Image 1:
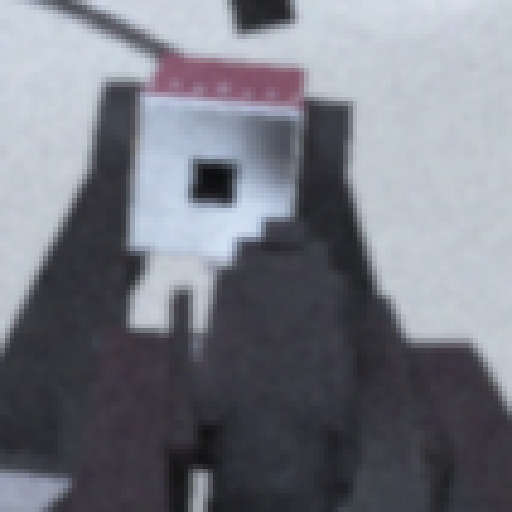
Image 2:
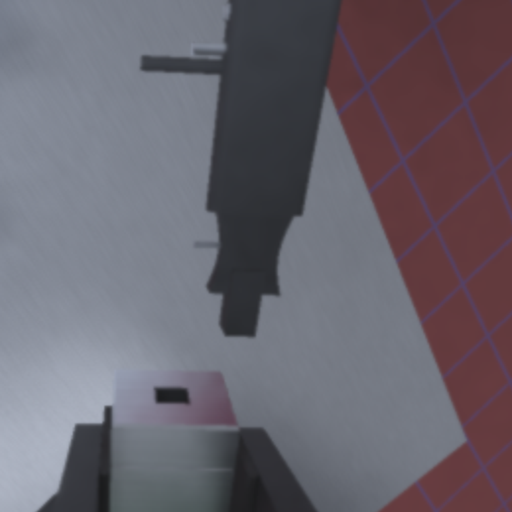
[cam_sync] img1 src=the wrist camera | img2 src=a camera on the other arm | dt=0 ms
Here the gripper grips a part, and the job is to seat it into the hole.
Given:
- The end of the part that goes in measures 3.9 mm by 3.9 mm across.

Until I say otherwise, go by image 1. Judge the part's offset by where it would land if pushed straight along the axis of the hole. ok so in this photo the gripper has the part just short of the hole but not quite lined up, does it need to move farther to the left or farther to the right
farther to the left
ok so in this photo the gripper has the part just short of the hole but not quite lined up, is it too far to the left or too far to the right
too far to the right
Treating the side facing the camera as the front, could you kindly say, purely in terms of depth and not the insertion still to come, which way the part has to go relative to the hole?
Toward the front
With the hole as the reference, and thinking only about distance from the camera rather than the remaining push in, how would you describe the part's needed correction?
Closer to the camera
